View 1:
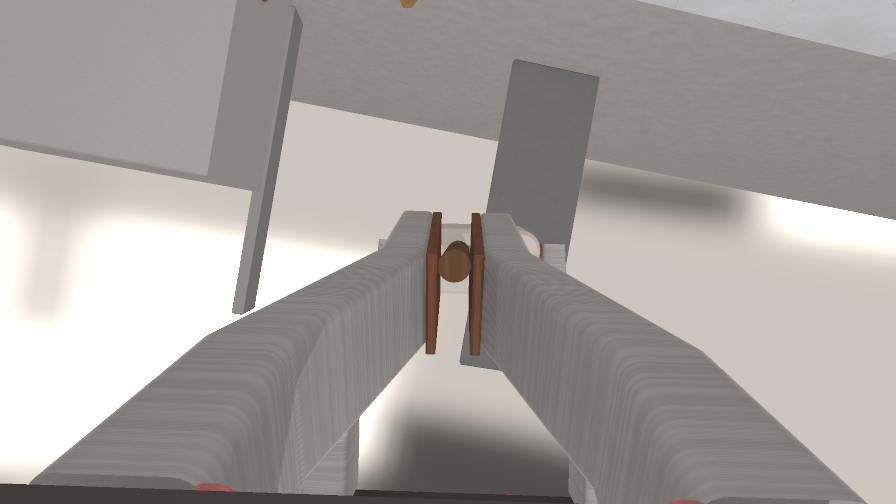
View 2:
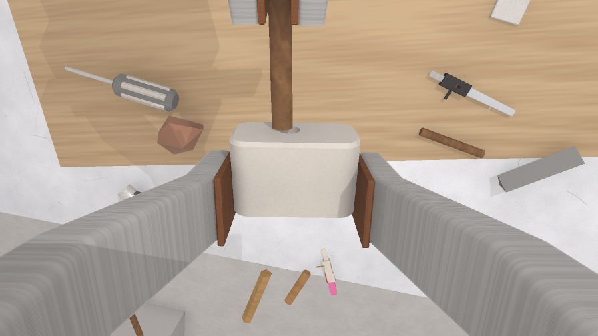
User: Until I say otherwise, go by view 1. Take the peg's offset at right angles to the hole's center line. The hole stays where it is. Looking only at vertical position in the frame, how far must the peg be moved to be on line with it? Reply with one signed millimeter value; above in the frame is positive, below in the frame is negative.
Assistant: -1.4 mm
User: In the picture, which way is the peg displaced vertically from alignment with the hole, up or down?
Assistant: Up
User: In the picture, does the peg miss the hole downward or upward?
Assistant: It misses upward in the picture.
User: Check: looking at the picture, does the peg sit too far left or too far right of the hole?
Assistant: Too far left
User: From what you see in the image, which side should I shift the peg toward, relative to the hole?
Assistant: The right
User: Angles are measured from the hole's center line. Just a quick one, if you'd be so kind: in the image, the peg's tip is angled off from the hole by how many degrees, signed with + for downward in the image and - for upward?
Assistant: +3°
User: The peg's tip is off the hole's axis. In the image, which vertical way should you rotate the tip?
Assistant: Up
